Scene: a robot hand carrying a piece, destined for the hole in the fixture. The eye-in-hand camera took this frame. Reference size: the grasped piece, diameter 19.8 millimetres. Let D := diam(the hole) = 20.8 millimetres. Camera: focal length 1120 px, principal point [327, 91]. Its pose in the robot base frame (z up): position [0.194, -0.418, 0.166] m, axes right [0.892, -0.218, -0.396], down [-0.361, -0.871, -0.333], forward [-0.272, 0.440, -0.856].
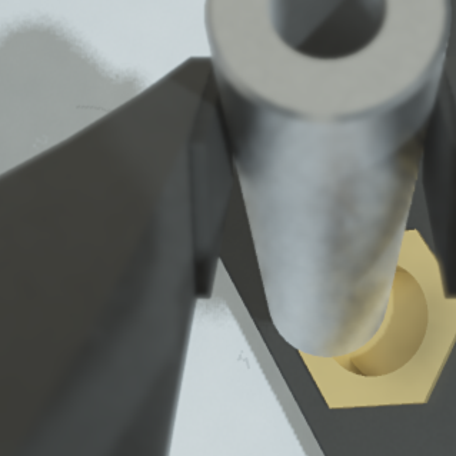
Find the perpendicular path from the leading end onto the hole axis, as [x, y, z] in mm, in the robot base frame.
[0.1, -0.2, 0.0]
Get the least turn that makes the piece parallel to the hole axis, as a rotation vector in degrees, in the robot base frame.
[-4, -23, 0]
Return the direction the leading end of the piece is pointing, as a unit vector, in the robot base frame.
[-0.39, 0.06, -0.92]
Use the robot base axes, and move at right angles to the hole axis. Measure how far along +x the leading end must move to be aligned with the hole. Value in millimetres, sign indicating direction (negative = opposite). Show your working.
Move toward the bottom of the picture ≈ 0.1 mm, along [-0.64, -0.77, 0.00]
Move to the far side ≈ -0.2 mm, along [-0.77, 0.64, 0.00]
x: 0.1 × -0.64 + -0.2 × -0.77 = 0.1 mm
Answer: 0.1
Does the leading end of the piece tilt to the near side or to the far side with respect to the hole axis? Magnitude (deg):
far side, 20°
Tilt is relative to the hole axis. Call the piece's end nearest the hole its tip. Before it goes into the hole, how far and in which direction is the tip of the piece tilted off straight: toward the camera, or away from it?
20° away from the camera
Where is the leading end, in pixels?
[327, 296]
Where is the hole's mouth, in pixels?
[373, 317]
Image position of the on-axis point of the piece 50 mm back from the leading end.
[327, 206]
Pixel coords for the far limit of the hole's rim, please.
[325, 296]
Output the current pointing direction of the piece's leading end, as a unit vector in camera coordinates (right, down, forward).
[0.00, 0.39, 0.92]
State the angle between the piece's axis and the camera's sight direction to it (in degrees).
13°
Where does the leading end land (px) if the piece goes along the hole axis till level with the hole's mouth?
[372, 316]
